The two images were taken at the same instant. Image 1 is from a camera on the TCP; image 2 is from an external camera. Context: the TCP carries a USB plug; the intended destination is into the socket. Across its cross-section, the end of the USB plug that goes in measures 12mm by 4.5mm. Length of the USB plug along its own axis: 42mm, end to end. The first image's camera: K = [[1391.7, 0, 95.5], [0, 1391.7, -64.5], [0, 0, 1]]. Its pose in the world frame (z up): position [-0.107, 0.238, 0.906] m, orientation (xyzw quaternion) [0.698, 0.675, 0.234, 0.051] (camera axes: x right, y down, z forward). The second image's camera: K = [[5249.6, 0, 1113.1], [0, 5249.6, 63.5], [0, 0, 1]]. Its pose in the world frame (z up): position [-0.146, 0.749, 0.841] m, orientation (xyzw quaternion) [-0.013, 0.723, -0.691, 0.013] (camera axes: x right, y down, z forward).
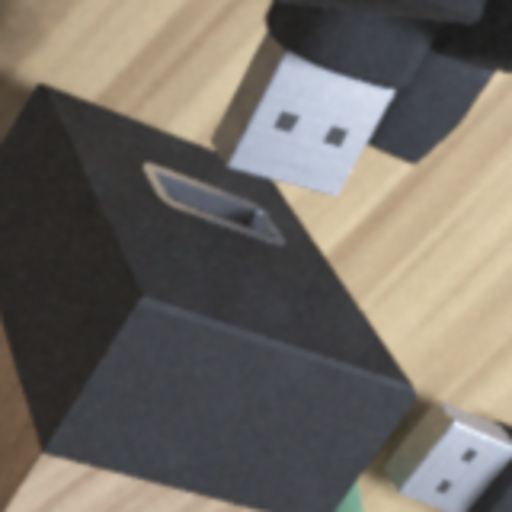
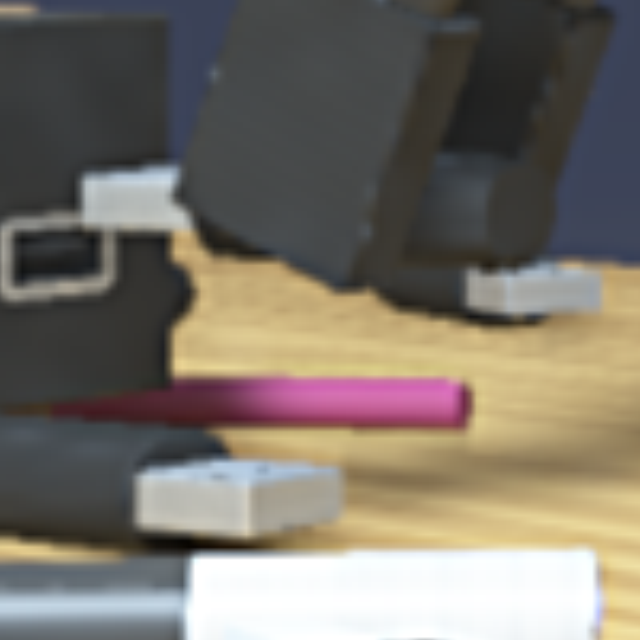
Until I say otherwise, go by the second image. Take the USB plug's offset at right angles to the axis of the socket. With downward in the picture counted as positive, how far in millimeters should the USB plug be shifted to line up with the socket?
+5 mm

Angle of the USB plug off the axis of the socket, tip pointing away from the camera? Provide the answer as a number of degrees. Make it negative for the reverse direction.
-6

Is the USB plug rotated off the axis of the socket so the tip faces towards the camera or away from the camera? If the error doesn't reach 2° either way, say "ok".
Towards
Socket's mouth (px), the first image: [214, 204]
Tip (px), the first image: [273, 169]
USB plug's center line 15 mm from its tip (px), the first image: [349, 25]
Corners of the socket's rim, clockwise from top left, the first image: [151, 169], [256, 209], [276, 239], [168, 199]
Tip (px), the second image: [122, 197]
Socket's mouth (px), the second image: [56, 255]
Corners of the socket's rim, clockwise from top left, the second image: [7, 231], [103, 222], [104, 278], [8, 288]
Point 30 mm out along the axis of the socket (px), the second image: [312, 269]
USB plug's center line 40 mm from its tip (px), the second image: [500, 212]
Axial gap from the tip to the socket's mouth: 8 mm
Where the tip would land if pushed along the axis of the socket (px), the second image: [59, 194]
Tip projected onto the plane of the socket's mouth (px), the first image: [230, 236]
